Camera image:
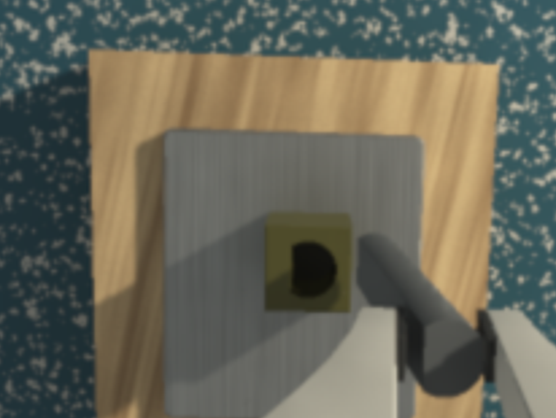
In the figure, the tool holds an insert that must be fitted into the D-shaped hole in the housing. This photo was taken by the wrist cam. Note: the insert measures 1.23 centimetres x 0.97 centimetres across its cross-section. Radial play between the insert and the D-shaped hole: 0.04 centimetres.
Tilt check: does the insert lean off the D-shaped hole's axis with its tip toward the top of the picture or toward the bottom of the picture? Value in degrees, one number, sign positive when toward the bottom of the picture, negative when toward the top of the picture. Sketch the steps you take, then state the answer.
Tip at [373, 261]
50 mm back along its center line: [413, 315]
If it were straight, that would be at [386, 305]
The difference has a component of 10.1 px toward the bottom of the picture
At about 5.64 px/mm, that's 10.1 / 5.64 = 1.8 mm
Its rear end leans asin(1.8 / 50) = 2° that way, so its tip points toward the top of the picture
=> -2
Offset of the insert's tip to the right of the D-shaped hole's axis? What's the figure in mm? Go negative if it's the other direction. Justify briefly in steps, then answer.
Tip at [373, 261], D-shaped hole at [308, 269]
Gap along the axis ≈ 10.0 mm
Pushed straight in, it lands at [371, 254]
Its miss has a component of 63.2 px to the right
Scale that way ≈ 4.48 px/mm
Offset = 63.2 / 4.48 = 14.1 mm
=> +14.1
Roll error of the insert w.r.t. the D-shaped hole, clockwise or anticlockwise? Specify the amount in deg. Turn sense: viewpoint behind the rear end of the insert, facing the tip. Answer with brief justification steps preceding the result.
Across its tip, its midline runs from [350, 261] to [395, 260]
Matched to the D-shaped hole, that would run from [350, 261] to [395, 261]
So it's rolled about 1° anticlockwise
=> anticlockwise, 1°
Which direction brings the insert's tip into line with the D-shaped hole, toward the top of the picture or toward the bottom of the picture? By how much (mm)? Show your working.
Tip at [373, 261], D-shaped hole at [308, 269]
Gap along the axis ≈ 10.0 mm
Pushed straight in, it lands at [371, 254]
Its miss has a component of 14.9 px toward the top of the picture
Scale that way ≈ 4.42 px/mm
Offset = 14.9 / 4.42 = 3.4 mm
=> down, 3.4 mm
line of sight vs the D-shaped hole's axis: 9°
